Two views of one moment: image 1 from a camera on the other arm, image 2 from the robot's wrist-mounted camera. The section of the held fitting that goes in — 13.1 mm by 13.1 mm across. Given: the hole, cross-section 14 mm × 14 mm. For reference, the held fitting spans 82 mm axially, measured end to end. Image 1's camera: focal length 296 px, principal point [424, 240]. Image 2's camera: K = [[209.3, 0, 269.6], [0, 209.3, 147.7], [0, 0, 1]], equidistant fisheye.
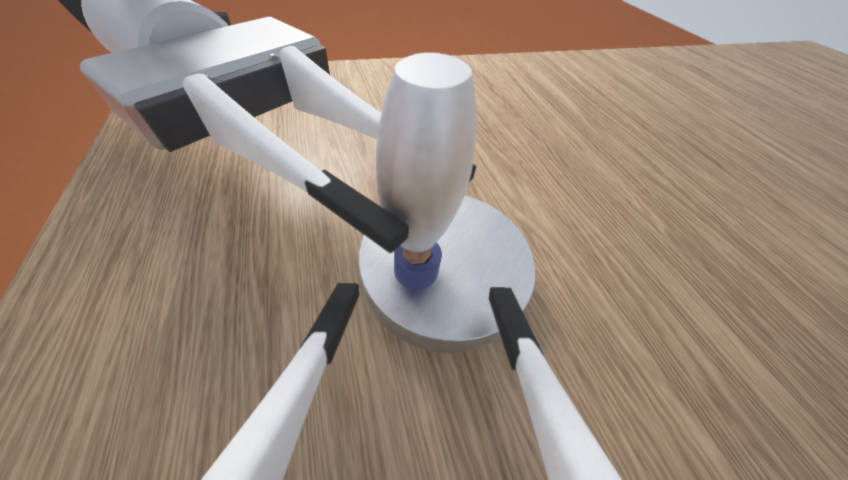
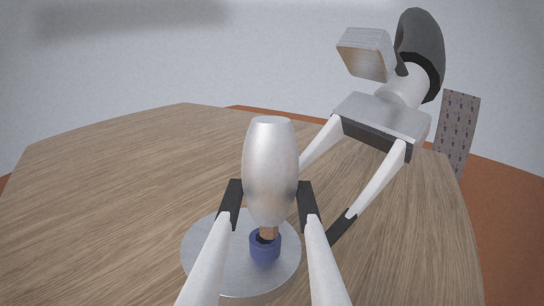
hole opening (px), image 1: [418, 252]
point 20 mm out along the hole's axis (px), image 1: [420, 226]
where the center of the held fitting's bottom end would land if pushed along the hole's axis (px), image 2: [268, 236]
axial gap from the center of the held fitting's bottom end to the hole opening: 3.3 mm
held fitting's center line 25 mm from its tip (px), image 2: [269, 206]
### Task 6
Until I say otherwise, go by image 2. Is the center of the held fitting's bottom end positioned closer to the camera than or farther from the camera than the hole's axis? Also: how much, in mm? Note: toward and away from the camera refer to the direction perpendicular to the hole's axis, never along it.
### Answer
0.6 mm farther
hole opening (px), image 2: [265, 237]
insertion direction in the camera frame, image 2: [-0.02, 0.93, 0.37]
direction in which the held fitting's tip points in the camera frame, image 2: [-0.02, 0.93, 0.37]
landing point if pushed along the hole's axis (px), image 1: [415, 256]
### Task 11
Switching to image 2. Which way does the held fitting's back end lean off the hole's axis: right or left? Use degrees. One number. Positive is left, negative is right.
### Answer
0
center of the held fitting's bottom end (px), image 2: [268, 233]
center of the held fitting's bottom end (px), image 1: [416, 252]
